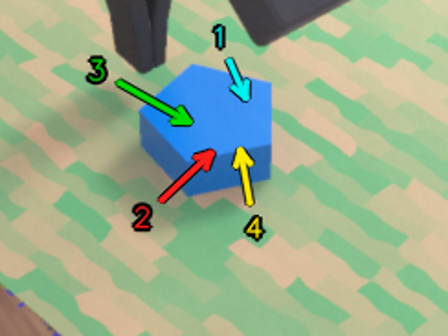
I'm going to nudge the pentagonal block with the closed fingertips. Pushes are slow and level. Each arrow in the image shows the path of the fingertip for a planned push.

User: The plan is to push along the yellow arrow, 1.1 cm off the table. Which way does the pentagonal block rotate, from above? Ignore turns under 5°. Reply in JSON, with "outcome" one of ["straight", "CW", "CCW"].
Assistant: {"outcome": "CCW"}
